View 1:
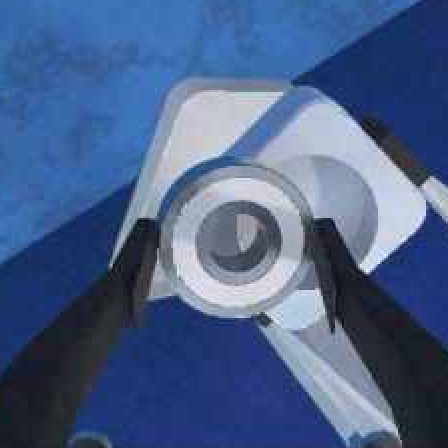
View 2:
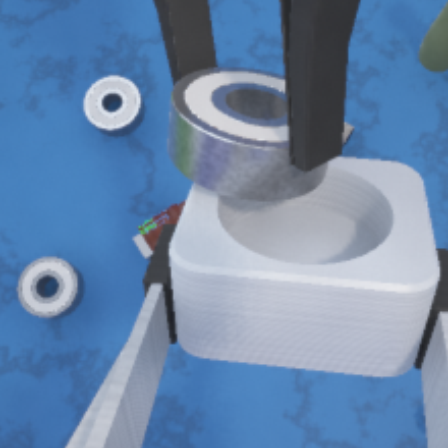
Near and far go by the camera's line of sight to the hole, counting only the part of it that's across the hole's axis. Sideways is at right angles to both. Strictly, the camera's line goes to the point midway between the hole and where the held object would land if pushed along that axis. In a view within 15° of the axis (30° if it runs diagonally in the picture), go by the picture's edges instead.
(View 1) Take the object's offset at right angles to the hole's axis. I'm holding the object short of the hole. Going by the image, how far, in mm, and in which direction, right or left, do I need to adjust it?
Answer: 19.6 mm, right
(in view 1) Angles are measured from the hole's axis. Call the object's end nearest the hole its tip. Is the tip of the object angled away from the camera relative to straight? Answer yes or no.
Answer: yes
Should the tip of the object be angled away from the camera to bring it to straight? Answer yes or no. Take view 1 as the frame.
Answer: no
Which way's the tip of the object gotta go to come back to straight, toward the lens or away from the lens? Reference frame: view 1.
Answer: Toward
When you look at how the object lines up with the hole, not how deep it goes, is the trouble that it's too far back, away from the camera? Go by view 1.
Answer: No
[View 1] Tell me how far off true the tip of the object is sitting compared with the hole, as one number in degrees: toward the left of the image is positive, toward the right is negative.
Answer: 8°
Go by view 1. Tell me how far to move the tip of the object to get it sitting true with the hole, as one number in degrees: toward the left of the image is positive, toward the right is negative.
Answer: -8°
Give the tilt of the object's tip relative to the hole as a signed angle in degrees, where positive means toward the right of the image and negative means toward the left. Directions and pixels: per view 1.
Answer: -8°
